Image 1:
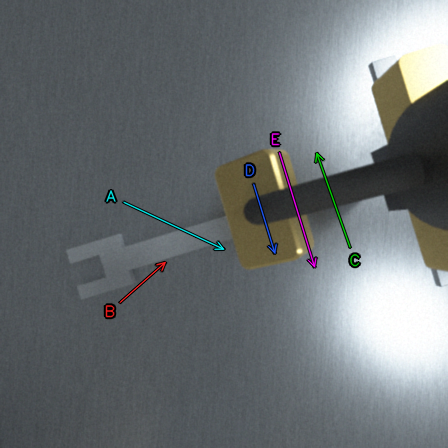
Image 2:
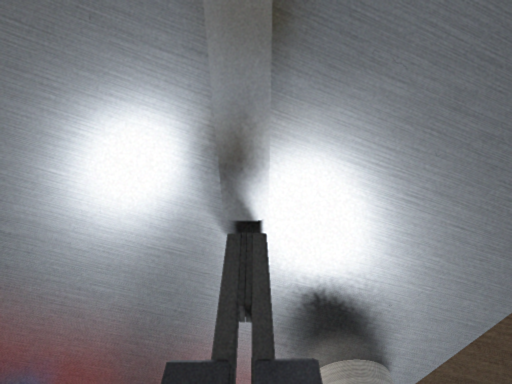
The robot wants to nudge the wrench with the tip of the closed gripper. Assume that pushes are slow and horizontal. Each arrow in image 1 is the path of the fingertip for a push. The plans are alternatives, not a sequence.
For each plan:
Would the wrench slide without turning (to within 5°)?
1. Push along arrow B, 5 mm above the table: Yes
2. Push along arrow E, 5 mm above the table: No
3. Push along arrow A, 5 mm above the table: Yes
